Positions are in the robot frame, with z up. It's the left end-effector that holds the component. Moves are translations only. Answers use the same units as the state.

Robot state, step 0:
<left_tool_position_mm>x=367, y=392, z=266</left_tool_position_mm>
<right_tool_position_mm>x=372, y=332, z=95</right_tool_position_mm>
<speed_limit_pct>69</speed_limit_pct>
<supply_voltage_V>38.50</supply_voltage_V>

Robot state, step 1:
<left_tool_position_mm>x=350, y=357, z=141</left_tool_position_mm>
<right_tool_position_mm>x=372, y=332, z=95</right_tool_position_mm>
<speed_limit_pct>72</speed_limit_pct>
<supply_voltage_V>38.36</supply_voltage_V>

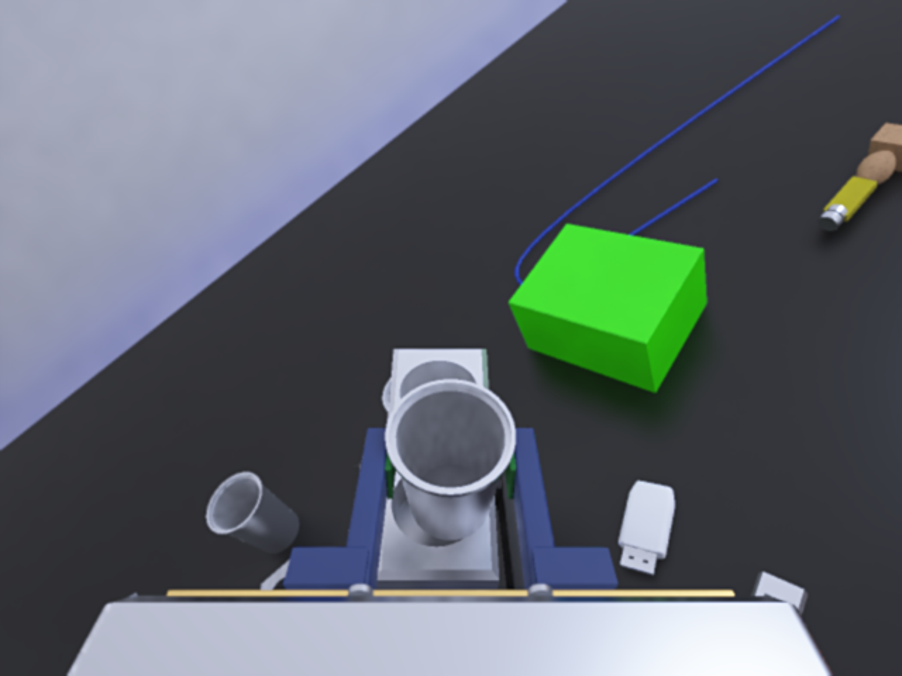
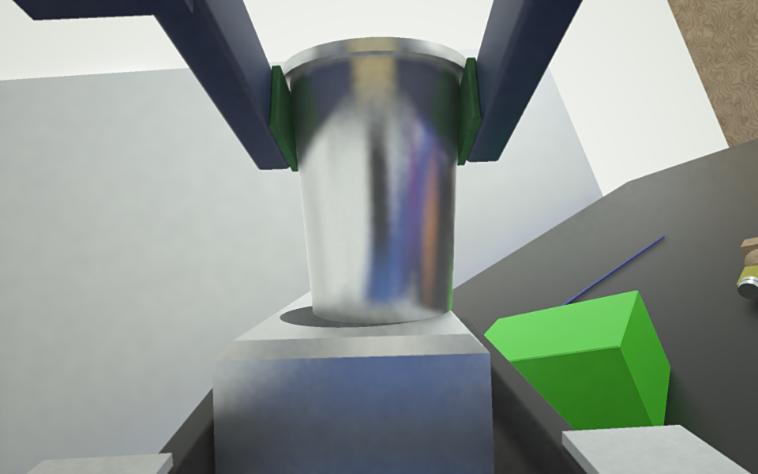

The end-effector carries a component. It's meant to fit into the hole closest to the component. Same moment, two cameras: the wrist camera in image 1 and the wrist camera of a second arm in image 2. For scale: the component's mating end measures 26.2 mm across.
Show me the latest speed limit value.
72%

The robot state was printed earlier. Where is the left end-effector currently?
x=350, y=357, z=141

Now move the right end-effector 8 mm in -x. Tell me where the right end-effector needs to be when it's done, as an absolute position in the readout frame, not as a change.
x=364, y=332, z=95
